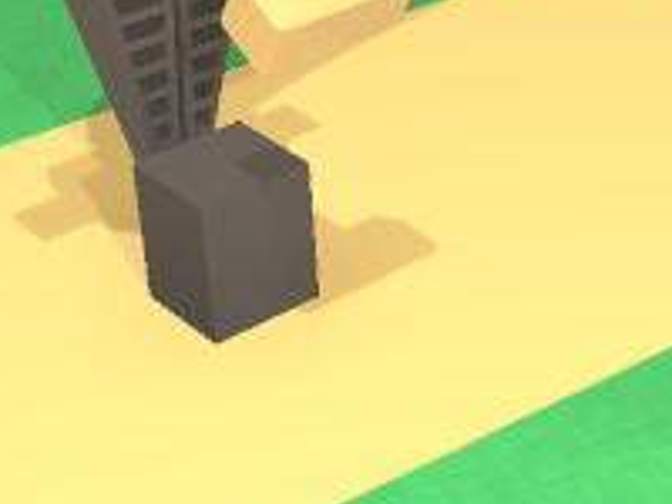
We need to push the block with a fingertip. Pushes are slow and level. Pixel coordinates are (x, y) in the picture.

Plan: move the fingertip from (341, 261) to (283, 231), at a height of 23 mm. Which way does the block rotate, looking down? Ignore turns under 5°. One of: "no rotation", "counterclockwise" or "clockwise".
counterclockwise
